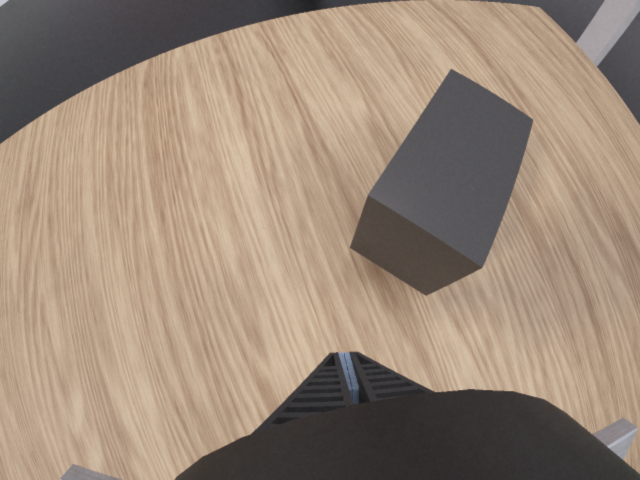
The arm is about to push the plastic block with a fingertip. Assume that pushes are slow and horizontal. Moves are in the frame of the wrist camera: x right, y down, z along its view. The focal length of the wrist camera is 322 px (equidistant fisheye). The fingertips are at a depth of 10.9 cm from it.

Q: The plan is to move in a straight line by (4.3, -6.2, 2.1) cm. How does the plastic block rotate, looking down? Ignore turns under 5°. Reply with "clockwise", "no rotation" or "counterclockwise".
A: no rotation

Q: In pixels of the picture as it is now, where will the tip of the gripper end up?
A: (441, 201)
